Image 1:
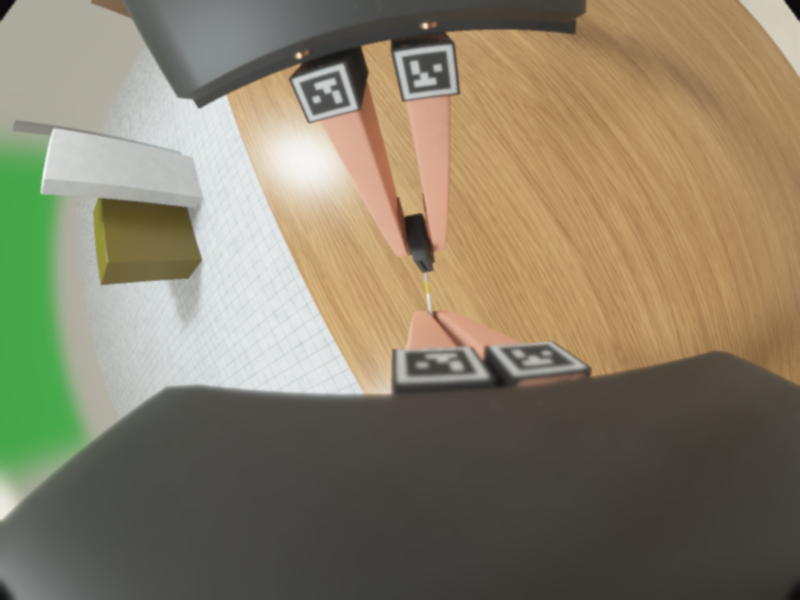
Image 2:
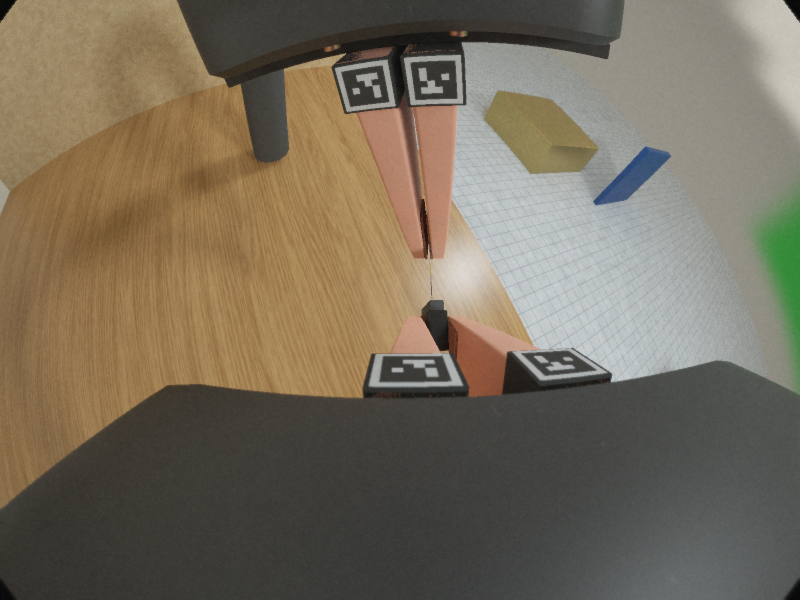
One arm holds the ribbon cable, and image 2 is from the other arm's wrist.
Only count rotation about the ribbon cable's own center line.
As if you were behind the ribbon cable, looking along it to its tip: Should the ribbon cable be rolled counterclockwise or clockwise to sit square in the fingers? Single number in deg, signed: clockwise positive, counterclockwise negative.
3
